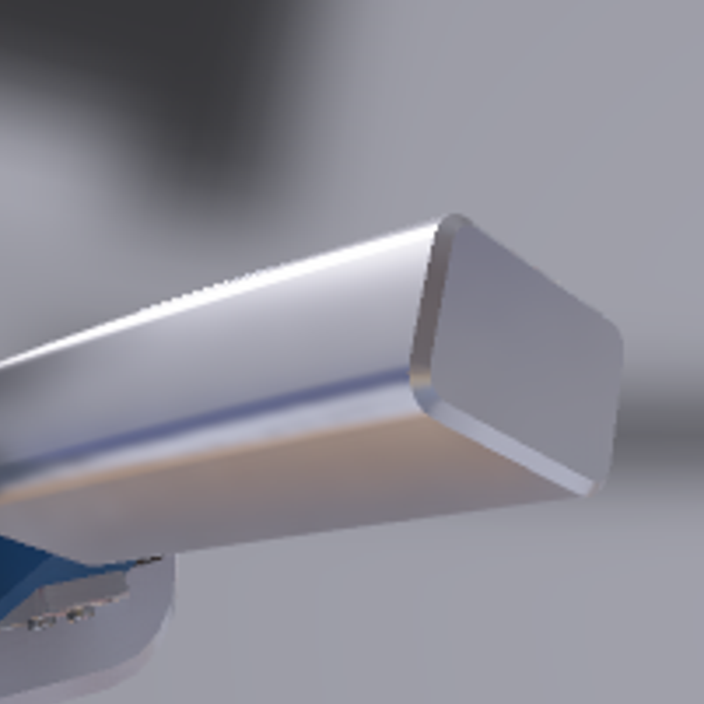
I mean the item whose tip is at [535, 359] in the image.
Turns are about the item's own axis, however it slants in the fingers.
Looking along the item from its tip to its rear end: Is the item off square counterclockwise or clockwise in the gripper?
Clockwise
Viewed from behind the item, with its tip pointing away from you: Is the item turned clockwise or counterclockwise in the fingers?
Counterclockwise
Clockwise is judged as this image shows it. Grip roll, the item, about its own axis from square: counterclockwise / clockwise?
Clockwise
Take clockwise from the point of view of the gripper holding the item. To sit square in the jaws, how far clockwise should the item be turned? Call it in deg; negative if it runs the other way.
23.6
